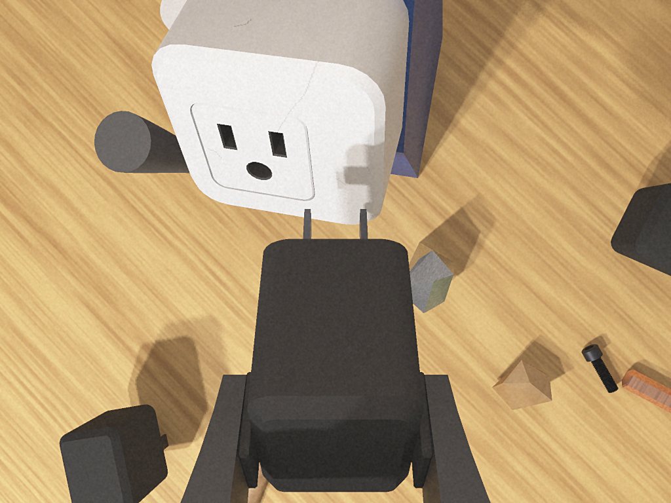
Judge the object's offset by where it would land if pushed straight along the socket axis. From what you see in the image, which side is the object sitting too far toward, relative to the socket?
The right
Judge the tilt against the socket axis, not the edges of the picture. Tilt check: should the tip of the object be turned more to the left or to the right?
right
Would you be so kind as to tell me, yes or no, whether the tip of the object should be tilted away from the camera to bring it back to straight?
No
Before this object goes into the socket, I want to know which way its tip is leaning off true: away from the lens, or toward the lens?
Away from the lens
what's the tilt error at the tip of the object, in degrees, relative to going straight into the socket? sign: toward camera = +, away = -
-11.7°
